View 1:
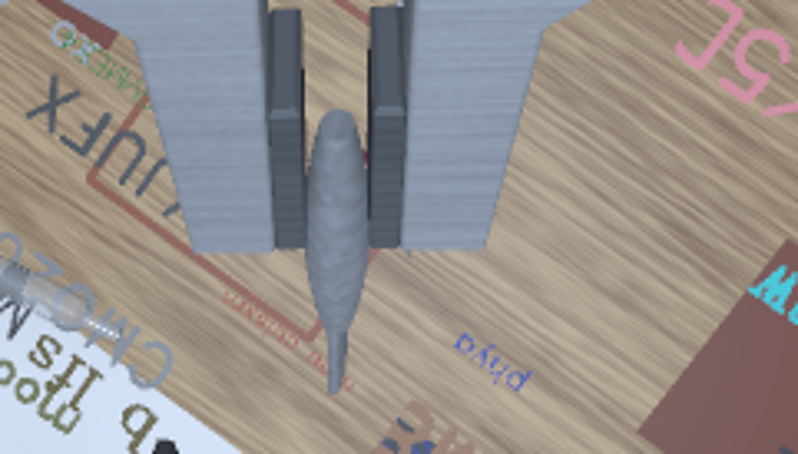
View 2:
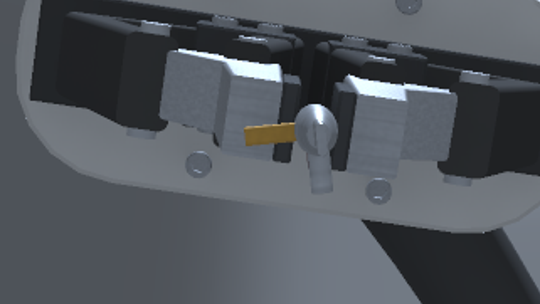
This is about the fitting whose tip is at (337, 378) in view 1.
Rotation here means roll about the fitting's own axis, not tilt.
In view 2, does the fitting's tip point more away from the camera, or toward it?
Toward
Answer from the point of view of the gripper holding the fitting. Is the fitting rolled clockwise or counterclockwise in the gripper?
Clockwise
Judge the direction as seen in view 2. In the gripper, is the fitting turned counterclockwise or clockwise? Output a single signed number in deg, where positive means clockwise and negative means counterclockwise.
-14
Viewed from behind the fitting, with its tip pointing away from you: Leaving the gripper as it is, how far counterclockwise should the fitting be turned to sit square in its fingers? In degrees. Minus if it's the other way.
14
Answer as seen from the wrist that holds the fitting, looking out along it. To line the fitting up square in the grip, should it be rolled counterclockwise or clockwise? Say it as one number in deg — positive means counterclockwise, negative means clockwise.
14
